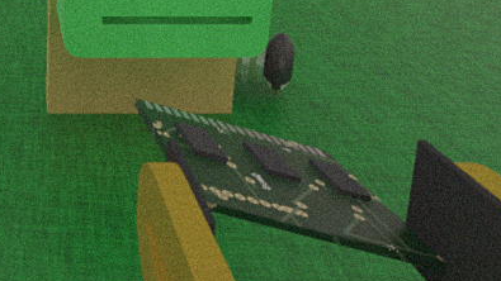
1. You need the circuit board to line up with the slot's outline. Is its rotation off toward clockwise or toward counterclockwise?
It's off toward clockwise.

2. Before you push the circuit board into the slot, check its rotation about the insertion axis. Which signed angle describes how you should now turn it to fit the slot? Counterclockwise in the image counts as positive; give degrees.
+18°

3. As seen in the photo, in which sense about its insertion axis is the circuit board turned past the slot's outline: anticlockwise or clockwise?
clockwise

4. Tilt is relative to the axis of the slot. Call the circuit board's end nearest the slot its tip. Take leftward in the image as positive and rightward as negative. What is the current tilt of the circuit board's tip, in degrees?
4°

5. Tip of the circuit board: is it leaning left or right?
Left.

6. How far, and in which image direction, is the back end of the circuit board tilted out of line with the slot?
4° to the right

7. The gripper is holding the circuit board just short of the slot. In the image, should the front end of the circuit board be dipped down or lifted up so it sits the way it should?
up

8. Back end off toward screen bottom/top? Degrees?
Toward screen top, 4°

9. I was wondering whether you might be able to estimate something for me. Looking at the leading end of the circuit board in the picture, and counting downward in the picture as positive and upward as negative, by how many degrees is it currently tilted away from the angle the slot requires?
+4°

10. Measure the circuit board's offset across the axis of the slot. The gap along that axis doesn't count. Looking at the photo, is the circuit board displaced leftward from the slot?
Yes

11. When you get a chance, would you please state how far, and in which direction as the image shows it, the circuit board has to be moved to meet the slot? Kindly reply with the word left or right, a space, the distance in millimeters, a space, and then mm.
right 3.4 mm

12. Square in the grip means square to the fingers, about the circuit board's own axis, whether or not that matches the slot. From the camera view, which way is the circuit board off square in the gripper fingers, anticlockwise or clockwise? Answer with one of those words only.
clockwise
